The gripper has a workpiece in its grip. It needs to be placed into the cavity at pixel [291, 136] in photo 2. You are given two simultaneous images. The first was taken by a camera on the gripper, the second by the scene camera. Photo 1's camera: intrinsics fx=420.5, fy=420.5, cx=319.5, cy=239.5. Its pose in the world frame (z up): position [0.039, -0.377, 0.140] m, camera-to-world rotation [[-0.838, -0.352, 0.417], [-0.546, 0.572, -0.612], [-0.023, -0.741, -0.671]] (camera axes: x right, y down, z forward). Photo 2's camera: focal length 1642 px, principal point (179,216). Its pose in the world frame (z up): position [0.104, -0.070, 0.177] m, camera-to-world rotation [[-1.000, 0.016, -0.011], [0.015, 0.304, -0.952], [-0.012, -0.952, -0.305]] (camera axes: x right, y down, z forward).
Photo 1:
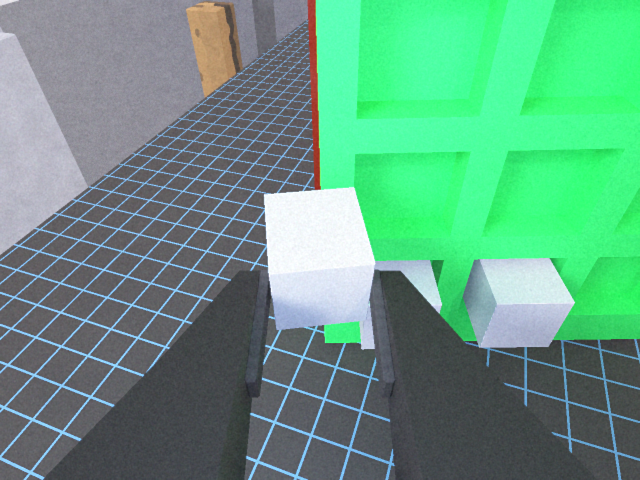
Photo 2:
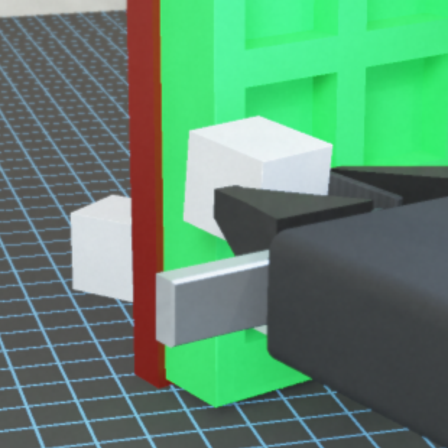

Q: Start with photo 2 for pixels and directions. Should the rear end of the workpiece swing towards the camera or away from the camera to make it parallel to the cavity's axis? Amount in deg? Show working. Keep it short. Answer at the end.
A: Leading end at (220,167)
10 mm back along its center line: (249,179)
If it were straight, that would be at (245,177)
The difference has a component of 5.1 px away from the camera
At about 3.3 px/mm, that's 5.1 / 3.3 = 1.5 mm
Its rear end leans asin(1.5 / 10) = 9° that way, so its leading end points towards the camera
Answer: 9° towards
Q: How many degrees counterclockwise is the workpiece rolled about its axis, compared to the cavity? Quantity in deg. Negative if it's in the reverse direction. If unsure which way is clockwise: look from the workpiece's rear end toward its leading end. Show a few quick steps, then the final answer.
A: Across its leading end, its midline runs from (217,211) to (224,123)
Matched to the cavity, that would run from (218,210) to (223,123)
So it's rolled about 1° clockwise
Answer: -1
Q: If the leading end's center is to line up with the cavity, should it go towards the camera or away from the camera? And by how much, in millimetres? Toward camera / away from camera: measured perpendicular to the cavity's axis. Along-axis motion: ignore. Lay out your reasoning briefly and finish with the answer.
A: Photo 2: leading end at (220,167), cavity at (291,136)
Photo 1: leading end at (309,222), cavity at (406,199)
Let g be the gap along the axis, d the offset away from photo 2's camera, and s the offset downward in photo 2
s ≈ 13.1 mm
In photo 2 it looks -13.5 mm out along the axis: 0.65 g + 0.76 d - 0.02 s = -13.5
In photo 1 it looks -25.8 mm across the axis (right is positive): 0.74 d - 0.68 s = -25.8
Solving: g = 6.3 mm, d = -22.8 mm
Answer: 22.8 mm away
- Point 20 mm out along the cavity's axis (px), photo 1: (418,249)
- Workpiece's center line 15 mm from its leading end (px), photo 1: (316,265)
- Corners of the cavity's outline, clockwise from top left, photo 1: (355,153), (470,151), (449,237), (351,239)
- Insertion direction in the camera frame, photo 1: [0.00, -0.67, 0.74]
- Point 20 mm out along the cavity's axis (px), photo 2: (342,153)
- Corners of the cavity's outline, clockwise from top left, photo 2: (244,87), (337,71), (335,181), (244,201)
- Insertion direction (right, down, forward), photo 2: [-0.56, -0.25, 0.79]
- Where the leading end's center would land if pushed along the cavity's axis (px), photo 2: (205,161)
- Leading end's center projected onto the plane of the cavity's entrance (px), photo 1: (310,207)
